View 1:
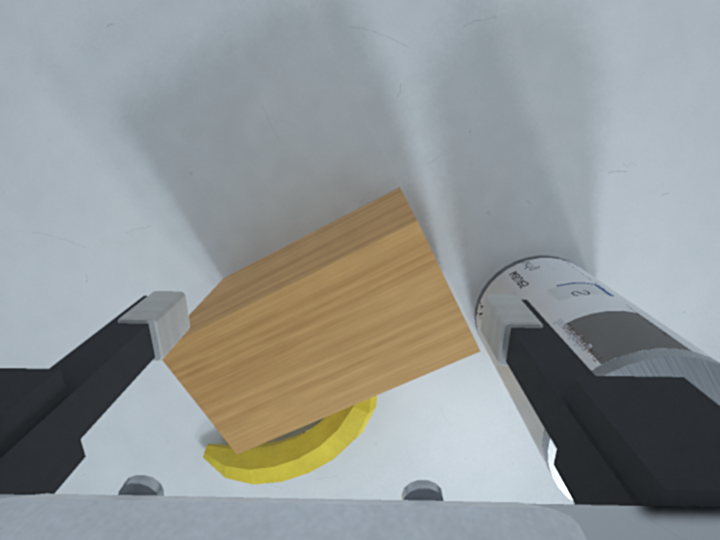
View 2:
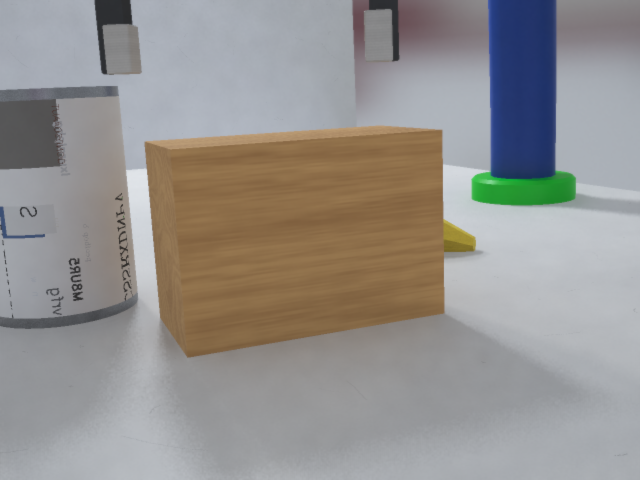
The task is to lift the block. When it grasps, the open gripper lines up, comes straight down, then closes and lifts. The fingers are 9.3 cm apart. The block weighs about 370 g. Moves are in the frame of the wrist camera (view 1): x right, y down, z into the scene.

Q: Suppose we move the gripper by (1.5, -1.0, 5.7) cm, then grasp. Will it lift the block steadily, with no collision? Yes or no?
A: No

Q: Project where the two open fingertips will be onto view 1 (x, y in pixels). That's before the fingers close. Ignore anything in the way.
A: (273, 276) and (476, 277)

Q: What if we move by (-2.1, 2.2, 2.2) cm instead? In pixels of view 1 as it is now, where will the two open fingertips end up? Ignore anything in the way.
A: (157, 364) and (407, 368)

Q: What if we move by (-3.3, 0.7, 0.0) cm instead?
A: (84, 332) and (376, 336)

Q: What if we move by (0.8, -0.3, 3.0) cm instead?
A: (241, 294) and (478, 296)

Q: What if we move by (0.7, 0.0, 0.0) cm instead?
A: (211, 310) and (505, 313)
